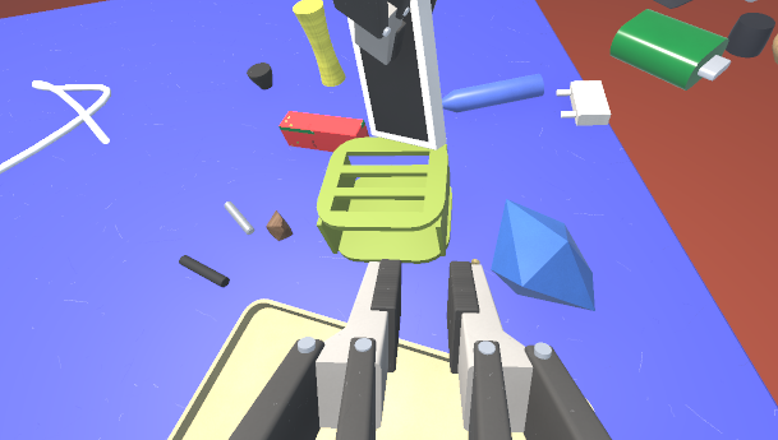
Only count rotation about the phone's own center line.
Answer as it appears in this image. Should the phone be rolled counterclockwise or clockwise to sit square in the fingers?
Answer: clockwise
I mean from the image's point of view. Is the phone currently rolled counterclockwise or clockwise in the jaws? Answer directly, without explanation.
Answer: counterclockwise
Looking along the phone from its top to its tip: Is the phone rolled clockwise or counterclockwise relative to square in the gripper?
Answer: counterclockwise
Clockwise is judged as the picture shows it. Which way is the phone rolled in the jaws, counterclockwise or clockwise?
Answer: counterclockwise
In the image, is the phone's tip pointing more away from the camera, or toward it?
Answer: away
